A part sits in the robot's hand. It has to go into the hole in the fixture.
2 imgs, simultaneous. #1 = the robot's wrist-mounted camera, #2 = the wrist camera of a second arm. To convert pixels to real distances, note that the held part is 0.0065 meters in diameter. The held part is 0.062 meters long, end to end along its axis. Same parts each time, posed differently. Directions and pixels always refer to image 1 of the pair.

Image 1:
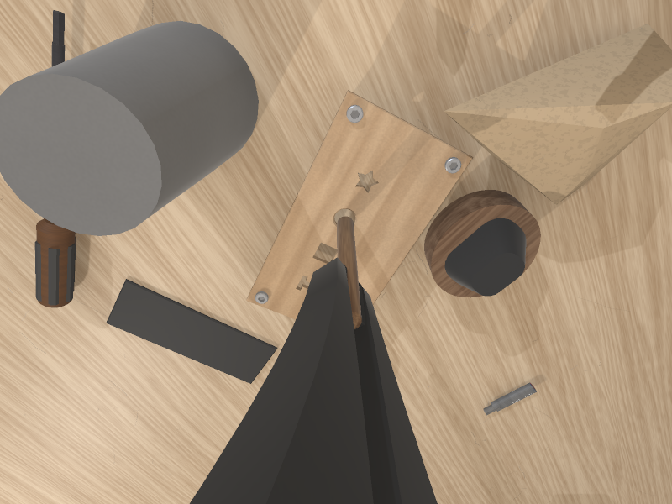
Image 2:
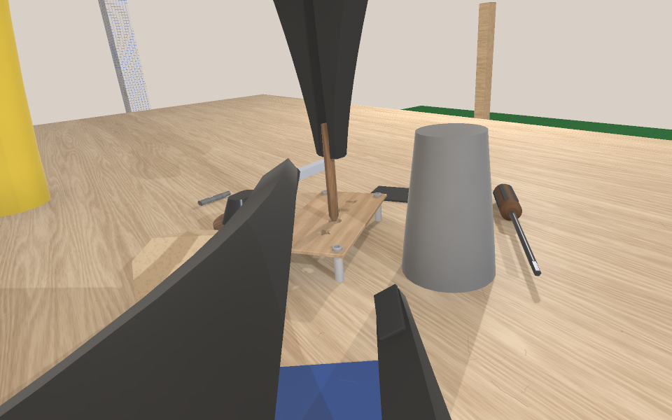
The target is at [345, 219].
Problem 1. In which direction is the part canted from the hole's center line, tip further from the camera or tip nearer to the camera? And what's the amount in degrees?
0 degrees

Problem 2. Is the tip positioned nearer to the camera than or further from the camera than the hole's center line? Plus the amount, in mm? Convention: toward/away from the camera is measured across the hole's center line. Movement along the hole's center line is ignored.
0 mm

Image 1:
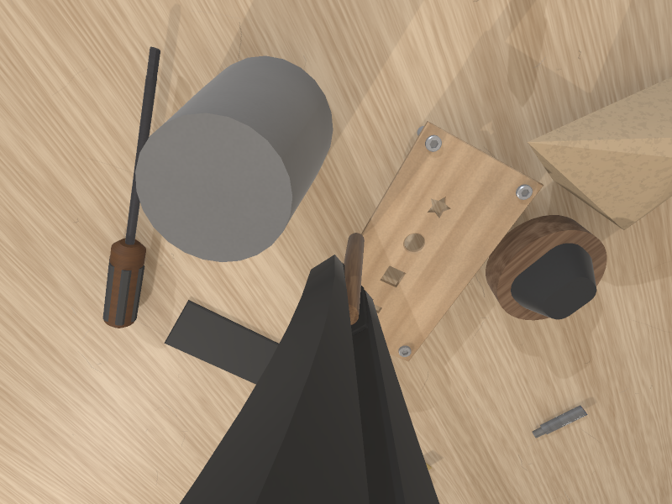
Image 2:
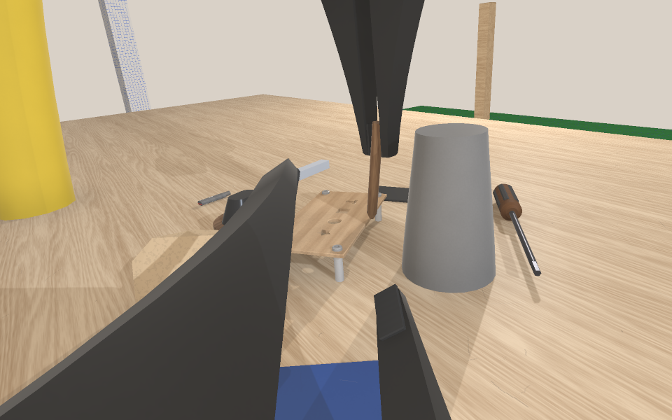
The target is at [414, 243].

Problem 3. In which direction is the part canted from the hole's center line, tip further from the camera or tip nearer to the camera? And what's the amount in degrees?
7 degrees further

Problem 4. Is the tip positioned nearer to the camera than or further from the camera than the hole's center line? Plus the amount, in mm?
9 mm nearer
